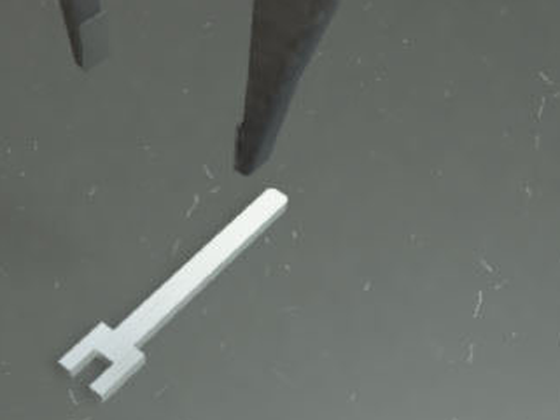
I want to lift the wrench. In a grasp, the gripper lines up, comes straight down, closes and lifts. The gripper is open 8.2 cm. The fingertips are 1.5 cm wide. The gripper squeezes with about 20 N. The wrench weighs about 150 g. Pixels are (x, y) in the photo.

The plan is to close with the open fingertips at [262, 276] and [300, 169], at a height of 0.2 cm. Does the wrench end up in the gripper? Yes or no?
No
